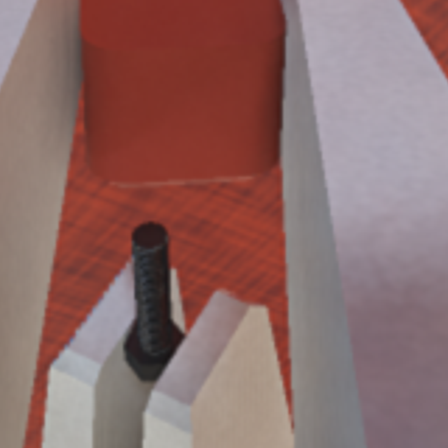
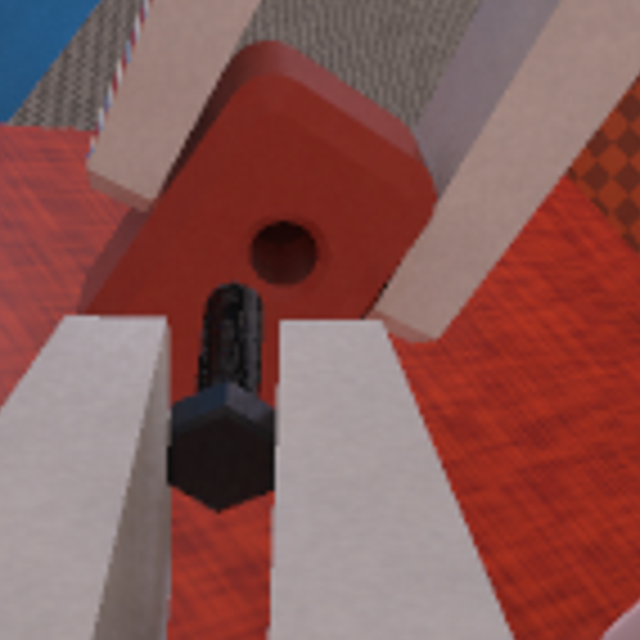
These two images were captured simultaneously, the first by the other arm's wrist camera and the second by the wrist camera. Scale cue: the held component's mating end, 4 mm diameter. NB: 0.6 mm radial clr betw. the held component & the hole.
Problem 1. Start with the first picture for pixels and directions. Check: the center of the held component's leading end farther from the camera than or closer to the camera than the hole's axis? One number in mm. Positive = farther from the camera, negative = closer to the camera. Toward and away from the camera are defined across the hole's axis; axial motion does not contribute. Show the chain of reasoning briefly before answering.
The first picture: tip at (149, 235), hole at (186, 124)
The second picture: tip at (234, 308), hole at (284, 257)
Let g be the gap along the axis, d the offset away from the first picture's camera, and s the offset to the right in the first picture
s ≈ -3.8 mm
In the first picture it looks 11.3 mm out along the axis: 0.81 g - 0.59 d - 0.01 s = 11.3
In the second picture it looks 2.9 mm out along the axis: 0.29 g + 0.76 d + 0.58 s = 2.9
Solving: g = 14.7 mm, d = 1.1 mm
Answer: 1.1

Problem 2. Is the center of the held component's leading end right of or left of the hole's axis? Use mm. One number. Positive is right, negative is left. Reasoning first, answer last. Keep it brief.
Tip at (149, 235), hole at (186, 124)
Gap along the axis ≈ 14.8 mm
Pushed straight in, it lands at (147, 118)
Its miss has a component of 38.8 px left
Scale that way ≈ 10.23 px/mm
Offset = 38.8 / 10.23 = 3.8 mm
Answer: -3.8

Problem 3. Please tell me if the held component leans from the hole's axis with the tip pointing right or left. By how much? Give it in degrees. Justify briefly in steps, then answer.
Tip at (149, 235)
20 mm back along its center line: (156, 356)
If it were straight, that would be at (152, 375)
The difference has a component of 4.0 px right
At about 8.93 px/mm, that's 4.0 / 8.93 = 0.4 mm
Its tail end leans asin(0.4 / 20) = 1° that way, so its tip points left
Answer: 1 degree left

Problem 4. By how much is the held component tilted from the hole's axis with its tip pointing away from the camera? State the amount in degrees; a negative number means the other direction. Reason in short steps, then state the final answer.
Tip at (149, 235)
20 mm back along its center line: (156, 356)
If it were straight, that would be at (152, 375)
The difference has a component of 17.8 px farther from the camera
At about 7.0 px/mm, that's 17.8 / 7.0 = 2.5 mm
Its tail end leans asin(2.5 / 20) = 7° that way, so its tip points closer to the camera
Answer: -7

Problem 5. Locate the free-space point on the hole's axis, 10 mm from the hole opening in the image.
(186, 205)

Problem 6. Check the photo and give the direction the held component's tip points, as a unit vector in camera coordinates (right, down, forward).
[0.00, -0.84, -0.55]

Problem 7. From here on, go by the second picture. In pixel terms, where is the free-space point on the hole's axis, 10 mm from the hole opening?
(288, 299)

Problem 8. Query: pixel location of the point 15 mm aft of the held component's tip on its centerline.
(225, 416)

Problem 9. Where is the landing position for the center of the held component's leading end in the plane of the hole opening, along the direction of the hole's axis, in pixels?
(232, 244)

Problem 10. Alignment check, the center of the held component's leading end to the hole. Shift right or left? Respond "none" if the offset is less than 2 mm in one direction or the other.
right

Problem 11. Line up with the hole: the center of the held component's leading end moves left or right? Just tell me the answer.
right
